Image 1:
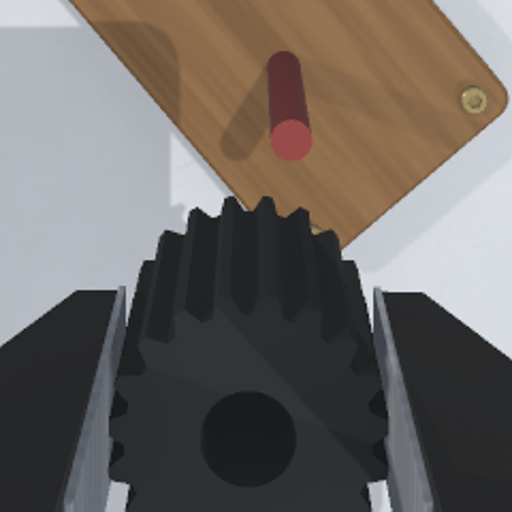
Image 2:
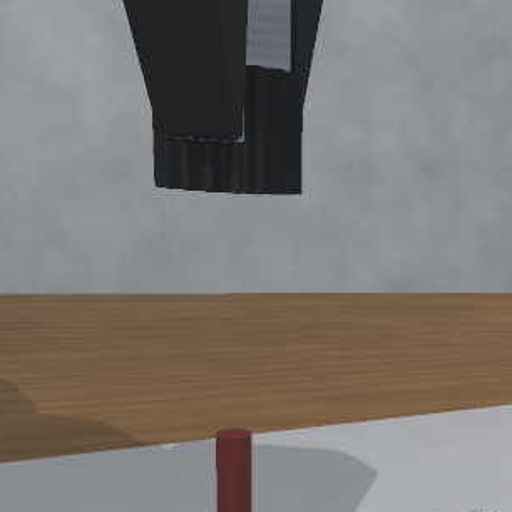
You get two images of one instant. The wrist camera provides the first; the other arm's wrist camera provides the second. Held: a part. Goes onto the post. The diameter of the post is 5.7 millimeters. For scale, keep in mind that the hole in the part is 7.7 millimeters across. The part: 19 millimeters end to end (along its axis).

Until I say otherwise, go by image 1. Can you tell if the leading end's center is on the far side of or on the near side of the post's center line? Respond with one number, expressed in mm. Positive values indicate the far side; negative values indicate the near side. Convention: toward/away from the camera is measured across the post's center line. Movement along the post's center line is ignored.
+1.9
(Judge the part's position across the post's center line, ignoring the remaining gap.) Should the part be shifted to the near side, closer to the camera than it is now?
Yes
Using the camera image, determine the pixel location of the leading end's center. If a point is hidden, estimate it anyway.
[249, 311]
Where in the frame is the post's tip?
[291, 140]
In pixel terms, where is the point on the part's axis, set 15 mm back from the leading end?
[248, 408]
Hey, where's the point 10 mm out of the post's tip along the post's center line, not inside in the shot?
[294, 169]
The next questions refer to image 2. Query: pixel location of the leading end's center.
[230, 189]
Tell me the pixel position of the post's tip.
[233, 433]
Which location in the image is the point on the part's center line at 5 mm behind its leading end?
[229, 158]
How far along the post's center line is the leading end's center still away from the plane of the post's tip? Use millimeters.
39.9 mm
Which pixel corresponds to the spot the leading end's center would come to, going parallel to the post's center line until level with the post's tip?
[233, 423]
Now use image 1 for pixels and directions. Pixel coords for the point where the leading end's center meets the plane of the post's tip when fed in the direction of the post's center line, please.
[250, 156]
